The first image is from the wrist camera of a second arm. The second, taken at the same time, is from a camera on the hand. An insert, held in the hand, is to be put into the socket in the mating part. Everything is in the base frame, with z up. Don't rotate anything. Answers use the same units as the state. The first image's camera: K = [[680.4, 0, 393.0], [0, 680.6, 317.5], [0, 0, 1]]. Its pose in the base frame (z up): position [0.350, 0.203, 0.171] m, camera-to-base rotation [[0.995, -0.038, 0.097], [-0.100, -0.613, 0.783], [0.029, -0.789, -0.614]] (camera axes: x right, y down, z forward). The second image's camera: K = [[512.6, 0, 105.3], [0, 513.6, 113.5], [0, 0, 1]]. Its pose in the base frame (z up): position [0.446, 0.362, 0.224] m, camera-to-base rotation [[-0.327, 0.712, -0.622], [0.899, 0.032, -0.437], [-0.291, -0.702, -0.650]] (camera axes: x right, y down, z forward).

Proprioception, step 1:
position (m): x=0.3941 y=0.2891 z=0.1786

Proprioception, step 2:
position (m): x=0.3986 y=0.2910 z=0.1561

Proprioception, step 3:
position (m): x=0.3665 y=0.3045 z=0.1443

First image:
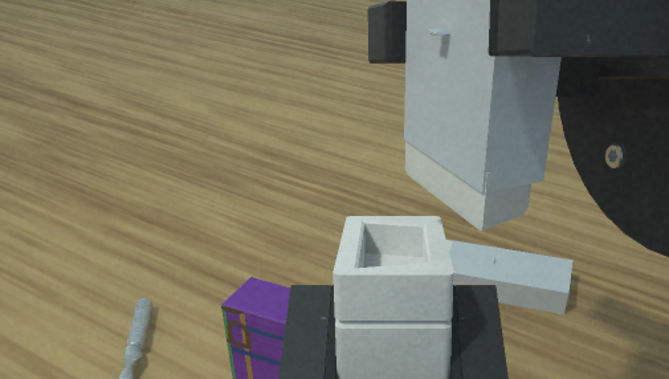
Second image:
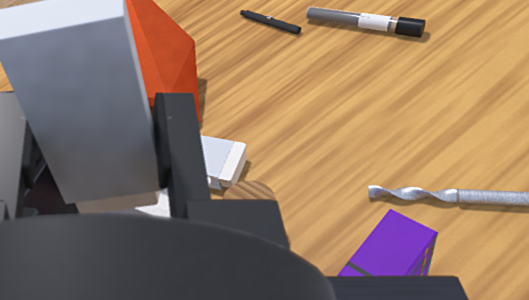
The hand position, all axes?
x=0.3665 y=0.3045 z=0.1443

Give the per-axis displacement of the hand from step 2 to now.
x=-0.0321 y=0.0135 z=-0.0118

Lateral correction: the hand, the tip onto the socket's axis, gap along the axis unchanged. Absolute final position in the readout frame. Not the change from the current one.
x=0.3546 y=0.3082 z=0.1433

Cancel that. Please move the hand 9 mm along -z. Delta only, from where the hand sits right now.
x=0.0000 y=0.0000 z=-0.0090
